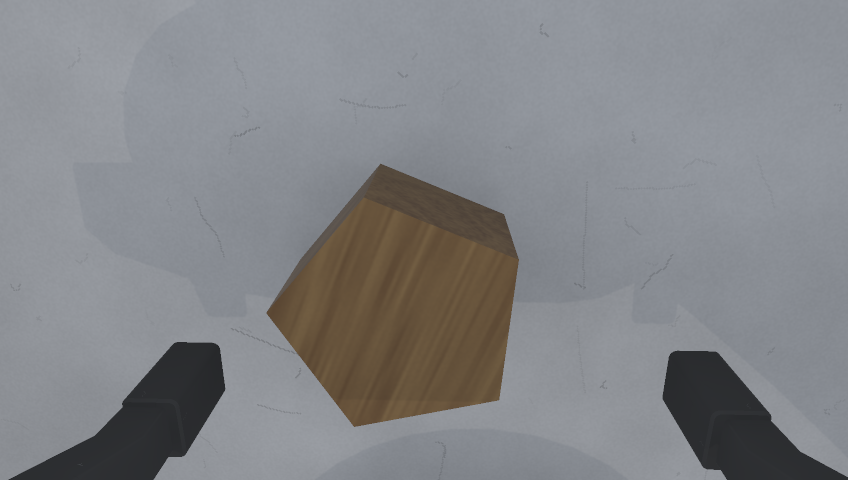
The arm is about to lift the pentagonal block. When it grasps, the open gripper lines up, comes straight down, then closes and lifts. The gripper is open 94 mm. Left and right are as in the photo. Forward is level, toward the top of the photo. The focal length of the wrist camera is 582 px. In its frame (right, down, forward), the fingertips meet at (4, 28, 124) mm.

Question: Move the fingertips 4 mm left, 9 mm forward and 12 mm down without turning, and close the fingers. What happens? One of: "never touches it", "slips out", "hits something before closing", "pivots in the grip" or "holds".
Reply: holds
